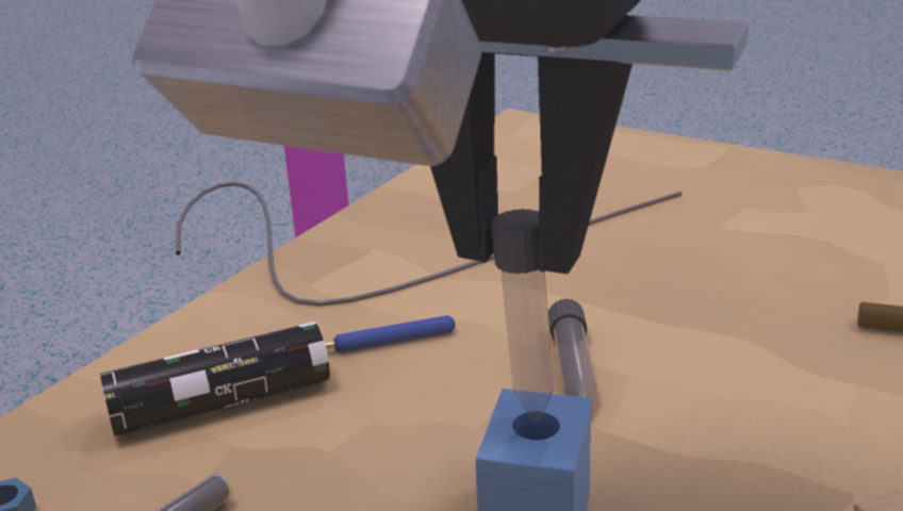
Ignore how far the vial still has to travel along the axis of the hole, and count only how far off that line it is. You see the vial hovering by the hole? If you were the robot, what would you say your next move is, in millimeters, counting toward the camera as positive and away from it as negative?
+1 mm
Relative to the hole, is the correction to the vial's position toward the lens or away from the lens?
Toward the lens
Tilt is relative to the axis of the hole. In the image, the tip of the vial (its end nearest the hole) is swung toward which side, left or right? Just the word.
right
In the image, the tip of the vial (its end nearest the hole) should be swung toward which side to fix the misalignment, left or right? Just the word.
left
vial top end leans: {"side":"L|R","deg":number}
{"side":"L","deg":4}
